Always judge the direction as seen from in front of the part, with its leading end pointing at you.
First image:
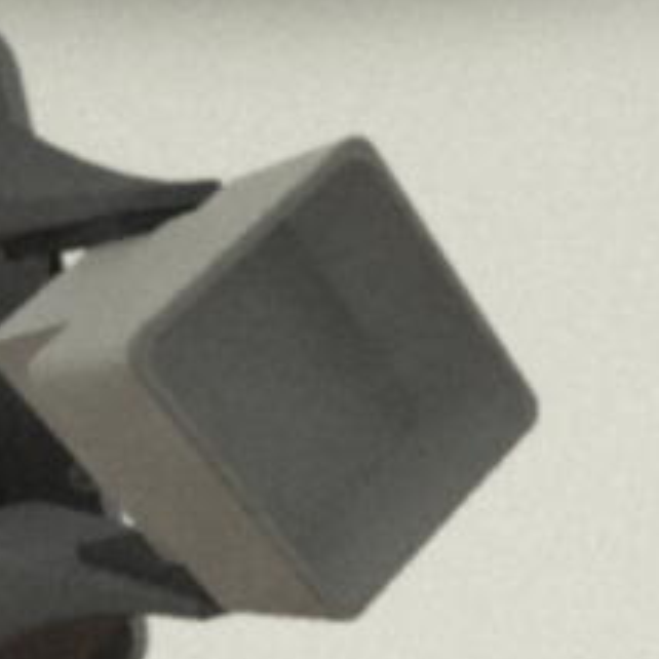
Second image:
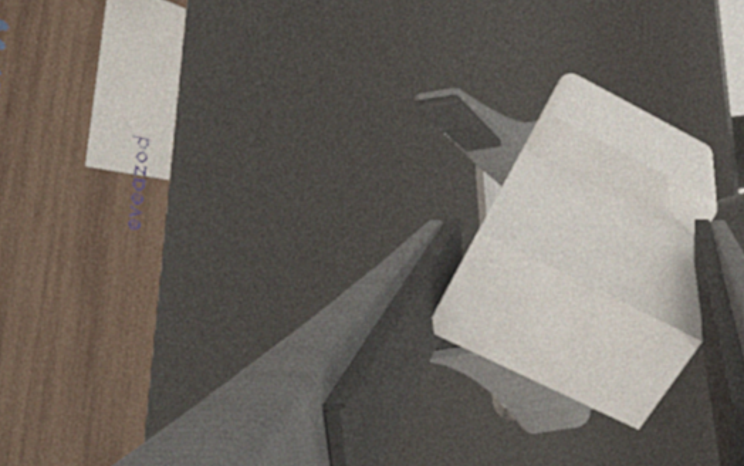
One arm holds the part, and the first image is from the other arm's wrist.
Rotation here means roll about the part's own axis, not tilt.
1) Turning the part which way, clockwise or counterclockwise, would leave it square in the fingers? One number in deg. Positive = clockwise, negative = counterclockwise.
+29

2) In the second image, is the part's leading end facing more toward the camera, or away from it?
away

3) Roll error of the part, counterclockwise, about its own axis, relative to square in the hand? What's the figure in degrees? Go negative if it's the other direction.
+29
